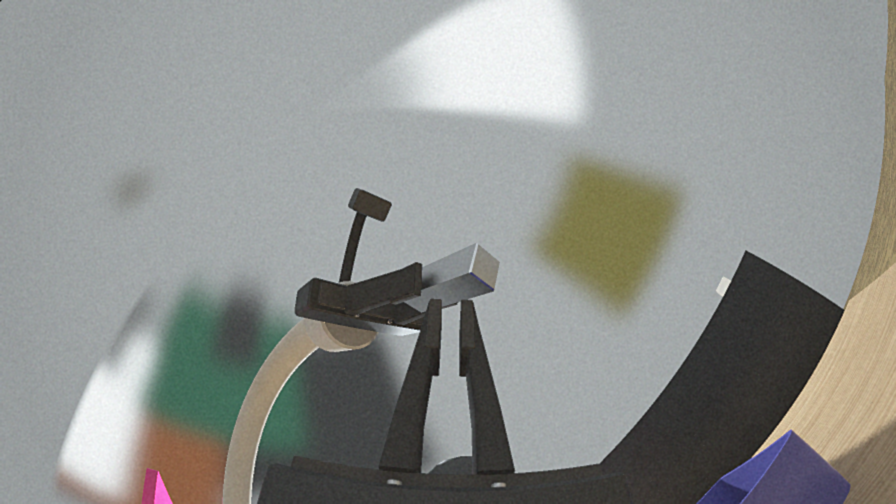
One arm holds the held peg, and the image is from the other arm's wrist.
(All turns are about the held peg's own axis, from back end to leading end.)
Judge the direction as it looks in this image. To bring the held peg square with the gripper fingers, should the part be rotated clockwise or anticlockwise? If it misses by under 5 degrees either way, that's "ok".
Anticlockwise

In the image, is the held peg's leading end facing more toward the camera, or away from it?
Toward

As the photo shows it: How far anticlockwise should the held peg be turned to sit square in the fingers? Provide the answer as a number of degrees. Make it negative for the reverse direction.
+18

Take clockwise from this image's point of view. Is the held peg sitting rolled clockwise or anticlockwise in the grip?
Clockwise

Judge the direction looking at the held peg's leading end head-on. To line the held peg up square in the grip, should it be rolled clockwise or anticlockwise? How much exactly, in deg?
18 degrees anticlockwise
